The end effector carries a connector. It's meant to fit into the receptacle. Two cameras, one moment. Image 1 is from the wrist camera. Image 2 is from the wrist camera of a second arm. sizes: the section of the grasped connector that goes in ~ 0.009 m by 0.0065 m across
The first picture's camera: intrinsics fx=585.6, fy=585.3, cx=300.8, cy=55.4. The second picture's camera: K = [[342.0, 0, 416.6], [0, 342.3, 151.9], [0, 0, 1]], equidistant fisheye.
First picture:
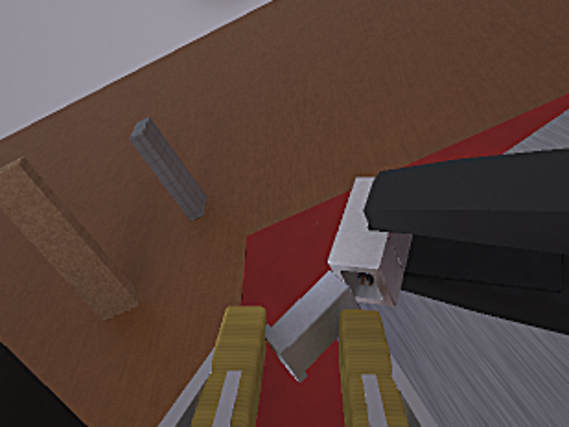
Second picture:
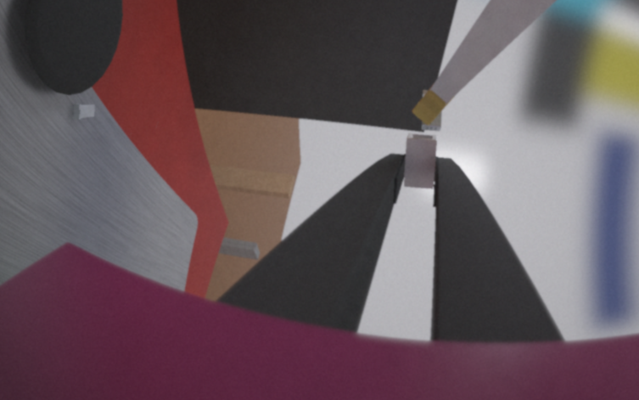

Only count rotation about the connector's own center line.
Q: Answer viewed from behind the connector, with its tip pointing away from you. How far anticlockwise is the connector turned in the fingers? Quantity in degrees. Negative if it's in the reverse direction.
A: 32
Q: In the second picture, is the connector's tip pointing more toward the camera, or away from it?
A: toward
